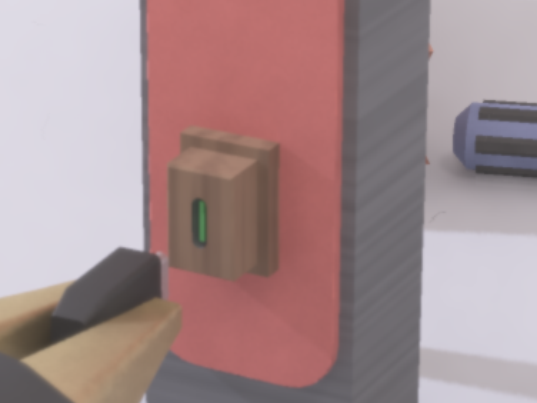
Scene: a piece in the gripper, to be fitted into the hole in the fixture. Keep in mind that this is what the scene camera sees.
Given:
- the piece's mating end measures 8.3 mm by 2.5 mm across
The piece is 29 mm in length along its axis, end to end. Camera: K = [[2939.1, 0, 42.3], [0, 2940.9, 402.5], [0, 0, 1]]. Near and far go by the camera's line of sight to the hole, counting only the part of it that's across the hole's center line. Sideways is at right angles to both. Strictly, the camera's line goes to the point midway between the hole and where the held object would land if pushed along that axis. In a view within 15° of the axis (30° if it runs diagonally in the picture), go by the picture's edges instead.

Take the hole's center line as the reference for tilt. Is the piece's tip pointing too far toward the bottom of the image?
No
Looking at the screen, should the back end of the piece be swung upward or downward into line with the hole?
upward
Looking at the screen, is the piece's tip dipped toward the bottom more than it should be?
No
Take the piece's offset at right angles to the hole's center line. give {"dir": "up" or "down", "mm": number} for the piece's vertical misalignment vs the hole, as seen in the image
{"dir": "down", "mm": 3.3}
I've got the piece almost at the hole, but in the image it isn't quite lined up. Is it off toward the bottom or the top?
bottom
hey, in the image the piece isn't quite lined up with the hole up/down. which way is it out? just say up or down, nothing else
down
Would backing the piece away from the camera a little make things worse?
Yes
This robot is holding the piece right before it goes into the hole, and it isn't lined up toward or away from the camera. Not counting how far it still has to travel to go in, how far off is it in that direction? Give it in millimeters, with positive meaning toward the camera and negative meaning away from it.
-3.1 mm
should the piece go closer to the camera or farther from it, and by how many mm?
closer to the camera, 3.1 mm
